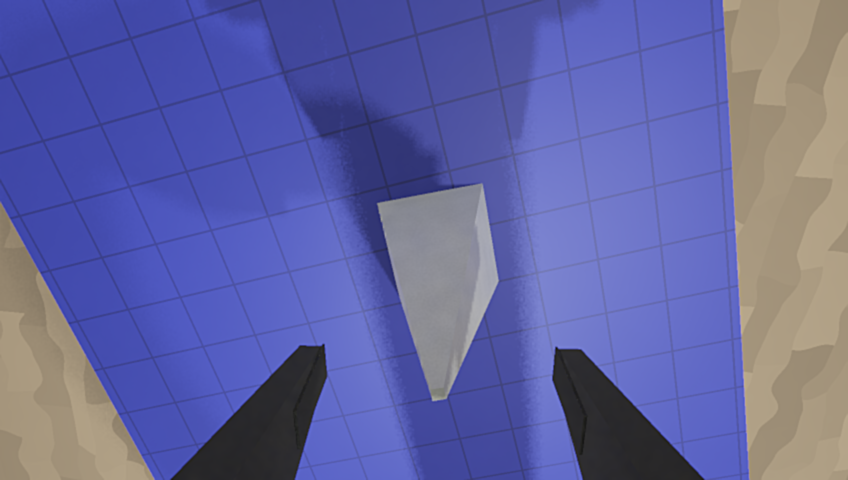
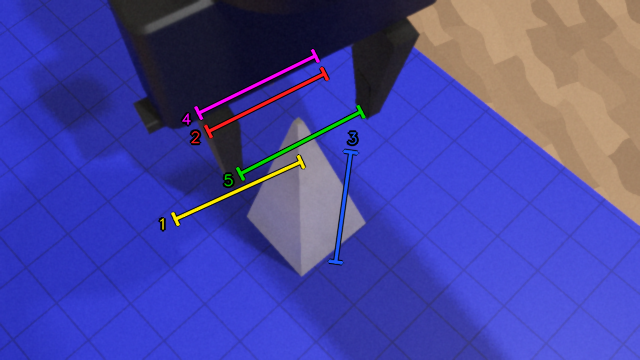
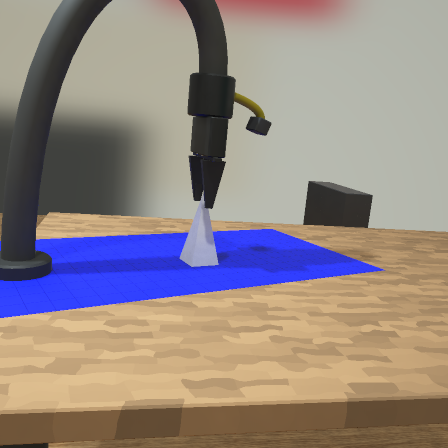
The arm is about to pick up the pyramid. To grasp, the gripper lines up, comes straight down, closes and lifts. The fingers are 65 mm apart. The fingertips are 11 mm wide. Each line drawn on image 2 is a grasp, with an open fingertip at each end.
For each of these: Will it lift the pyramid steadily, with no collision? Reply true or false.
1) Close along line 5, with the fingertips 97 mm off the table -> true
